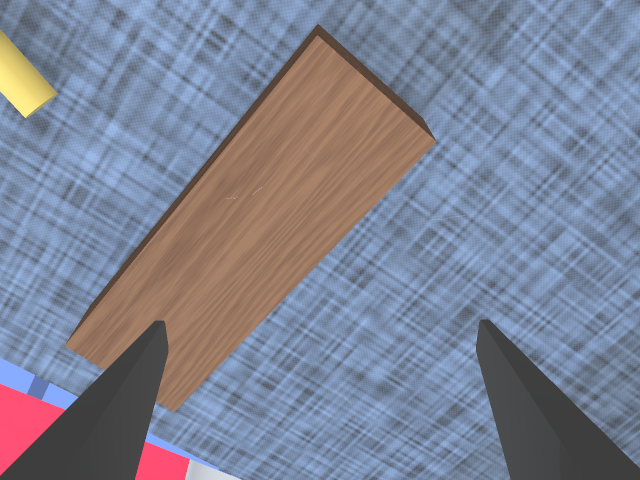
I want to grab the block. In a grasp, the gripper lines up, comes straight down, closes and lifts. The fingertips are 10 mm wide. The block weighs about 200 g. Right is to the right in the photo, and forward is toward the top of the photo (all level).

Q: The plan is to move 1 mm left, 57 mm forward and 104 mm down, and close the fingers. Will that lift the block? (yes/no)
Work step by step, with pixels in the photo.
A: Open fingertips: [211, 40] and [426, 39]
Their height above the table: 20 mm
Way in: clear.
The fingers overlap it by 13 mm from their tips.
They meet a corner or a slope.
That's too steep for friction to hold.
Answer: no
